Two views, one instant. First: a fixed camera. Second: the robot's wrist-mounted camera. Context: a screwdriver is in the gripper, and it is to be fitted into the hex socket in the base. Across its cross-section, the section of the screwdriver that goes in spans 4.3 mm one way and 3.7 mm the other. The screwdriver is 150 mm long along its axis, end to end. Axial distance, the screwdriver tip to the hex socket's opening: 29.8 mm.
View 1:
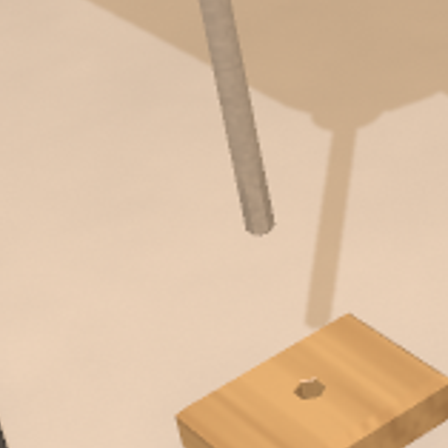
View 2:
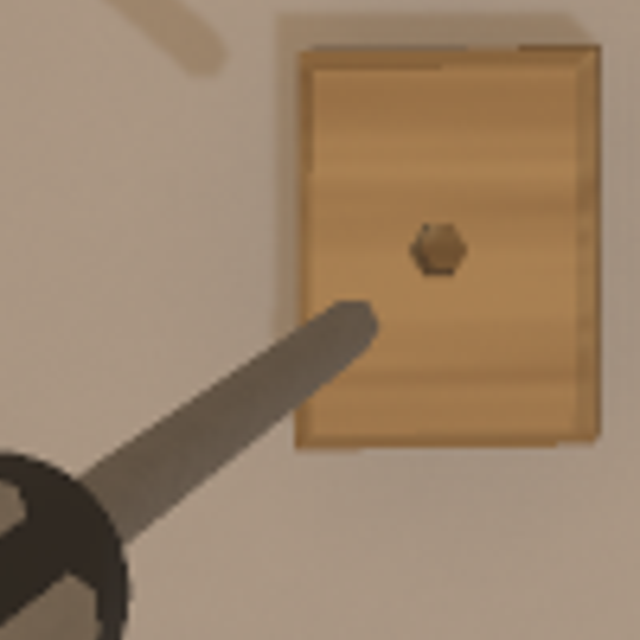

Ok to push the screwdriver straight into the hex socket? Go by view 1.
Not yet. Shift the screwdriver 3 mm right. Then push it straight in.
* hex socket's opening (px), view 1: (309, 388)
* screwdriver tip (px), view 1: (260, 228)
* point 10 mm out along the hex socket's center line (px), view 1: (299, 335)
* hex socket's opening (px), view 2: (437, 250)
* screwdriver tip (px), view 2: (353, 325)
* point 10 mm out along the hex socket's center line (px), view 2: (417, 264)
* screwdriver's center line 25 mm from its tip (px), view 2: (276, 381)
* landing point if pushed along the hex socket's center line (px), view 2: (421, 275)
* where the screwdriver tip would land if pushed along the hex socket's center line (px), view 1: (293, 391)
